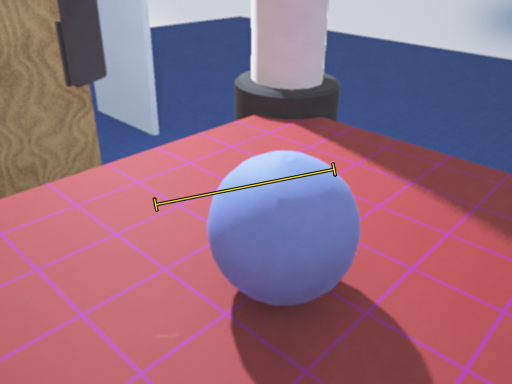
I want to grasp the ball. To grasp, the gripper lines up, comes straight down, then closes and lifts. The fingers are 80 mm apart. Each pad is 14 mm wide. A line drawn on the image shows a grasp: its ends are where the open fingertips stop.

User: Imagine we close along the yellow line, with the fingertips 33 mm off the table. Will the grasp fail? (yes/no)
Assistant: yes
